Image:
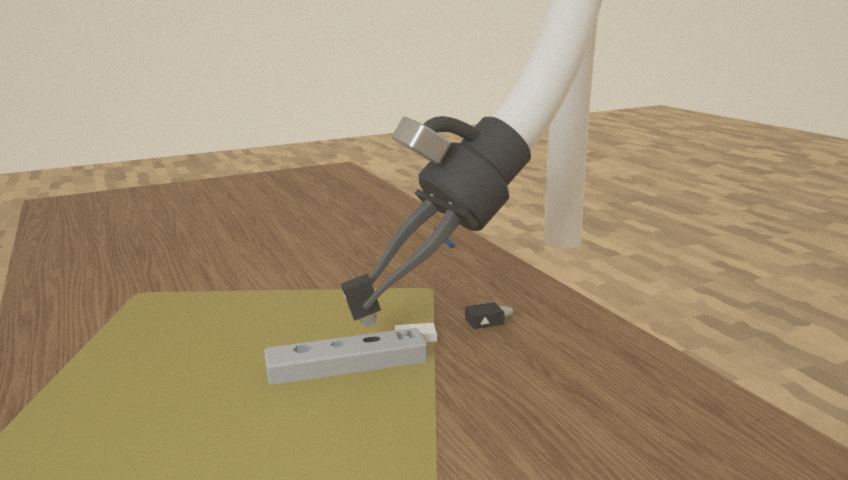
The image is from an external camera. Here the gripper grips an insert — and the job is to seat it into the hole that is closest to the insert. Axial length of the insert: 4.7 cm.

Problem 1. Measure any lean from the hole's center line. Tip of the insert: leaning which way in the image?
Right

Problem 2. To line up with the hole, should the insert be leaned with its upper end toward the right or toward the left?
Its upper end should be leaned toward the right.

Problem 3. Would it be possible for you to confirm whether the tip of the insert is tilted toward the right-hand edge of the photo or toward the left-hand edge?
It is tilted toward the right-hand edge.

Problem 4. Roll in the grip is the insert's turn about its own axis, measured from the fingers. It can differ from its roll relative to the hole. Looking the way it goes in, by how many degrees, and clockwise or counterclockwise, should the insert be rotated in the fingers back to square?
It should be rotated 15° counterclockwise back to square.

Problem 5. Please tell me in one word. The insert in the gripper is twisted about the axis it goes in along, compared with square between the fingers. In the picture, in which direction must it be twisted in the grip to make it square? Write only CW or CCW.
CCW

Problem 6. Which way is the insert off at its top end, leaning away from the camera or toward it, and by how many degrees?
Toward the camera, 6°

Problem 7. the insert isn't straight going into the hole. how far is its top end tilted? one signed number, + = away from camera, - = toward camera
-6°
